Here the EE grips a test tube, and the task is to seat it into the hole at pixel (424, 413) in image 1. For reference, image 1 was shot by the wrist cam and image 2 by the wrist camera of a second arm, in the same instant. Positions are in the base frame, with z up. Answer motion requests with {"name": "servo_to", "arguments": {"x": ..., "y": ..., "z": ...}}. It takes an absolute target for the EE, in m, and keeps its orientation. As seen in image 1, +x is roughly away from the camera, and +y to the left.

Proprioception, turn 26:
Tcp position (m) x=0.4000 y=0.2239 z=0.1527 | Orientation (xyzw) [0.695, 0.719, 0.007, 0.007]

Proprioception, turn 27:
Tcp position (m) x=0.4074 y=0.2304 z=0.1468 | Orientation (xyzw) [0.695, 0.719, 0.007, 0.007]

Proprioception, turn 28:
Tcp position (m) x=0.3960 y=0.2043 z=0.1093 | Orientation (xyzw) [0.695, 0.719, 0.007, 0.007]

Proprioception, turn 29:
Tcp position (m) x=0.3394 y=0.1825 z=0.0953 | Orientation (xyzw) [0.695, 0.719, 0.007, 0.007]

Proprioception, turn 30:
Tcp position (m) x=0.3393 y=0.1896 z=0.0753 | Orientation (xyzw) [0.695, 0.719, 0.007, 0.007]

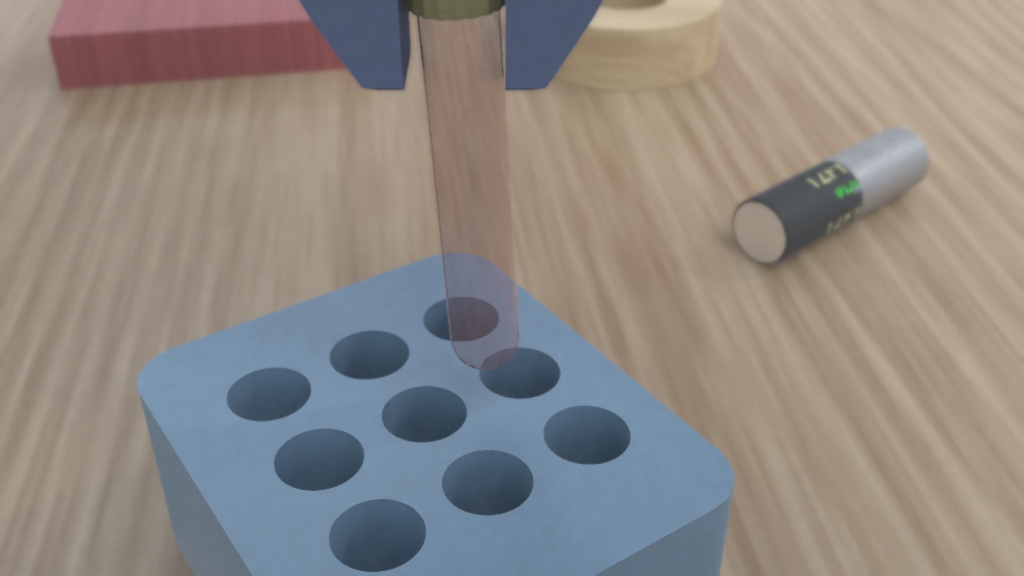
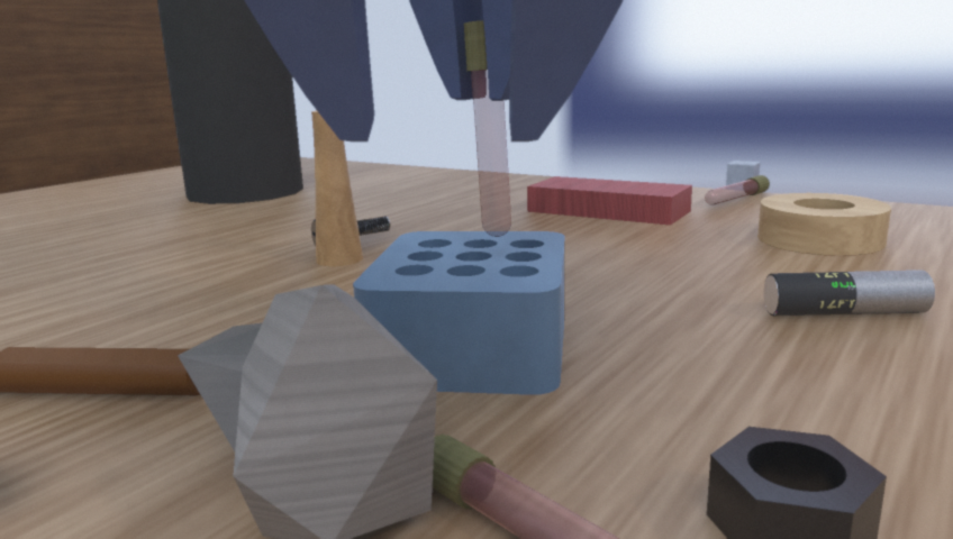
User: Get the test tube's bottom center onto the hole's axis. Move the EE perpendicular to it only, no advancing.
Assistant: {"name": "servo_to", "arguments": {"x": 0.3372, "y": 0.1977, "z": 0.0753}}

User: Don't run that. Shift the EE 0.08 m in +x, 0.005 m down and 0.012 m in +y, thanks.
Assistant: {"name": "servo_to", "arguments": {"x": 0.4193, "y": 0.2016, "z": 0.0703}}

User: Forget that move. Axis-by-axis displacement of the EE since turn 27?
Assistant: x=-0.0681 y=-0.0408 z=-0.0715
